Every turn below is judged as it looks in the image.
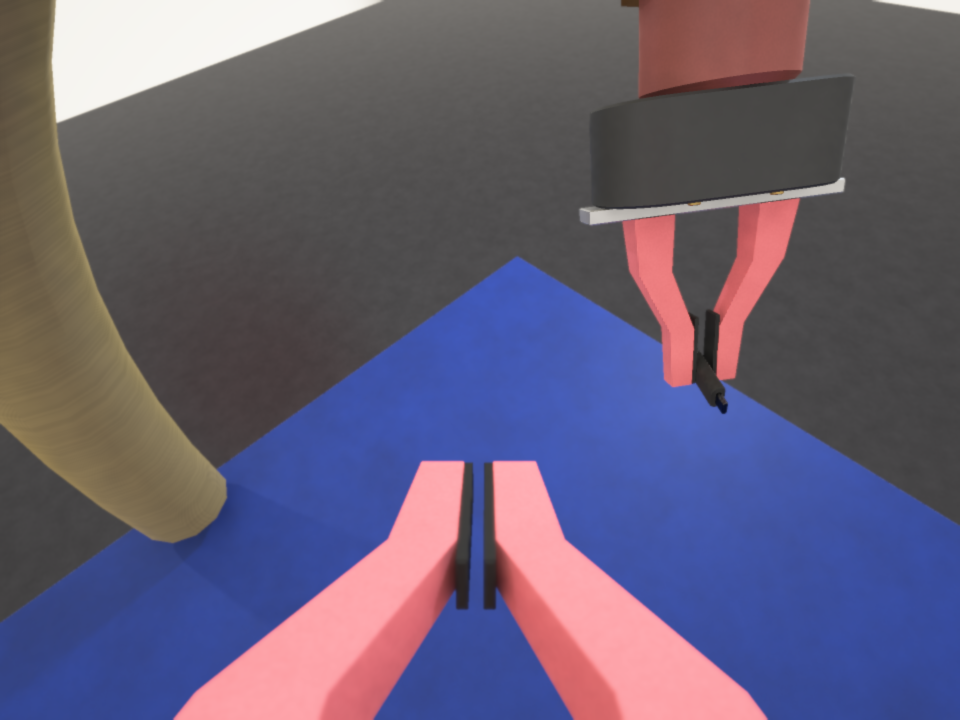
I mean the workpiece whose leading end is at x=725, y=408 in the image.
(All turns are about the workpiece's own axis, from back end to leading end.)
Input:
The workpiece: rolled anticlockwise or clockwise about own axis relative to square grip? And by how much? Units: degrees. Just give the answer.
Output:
Anticlockwise, 9.8°
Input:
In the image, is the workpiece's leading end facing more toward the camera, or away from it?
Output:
Toward
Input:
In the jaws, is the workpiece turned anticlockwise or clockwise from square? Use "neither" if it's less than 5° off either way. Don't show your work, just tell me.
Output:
Anticlockwise
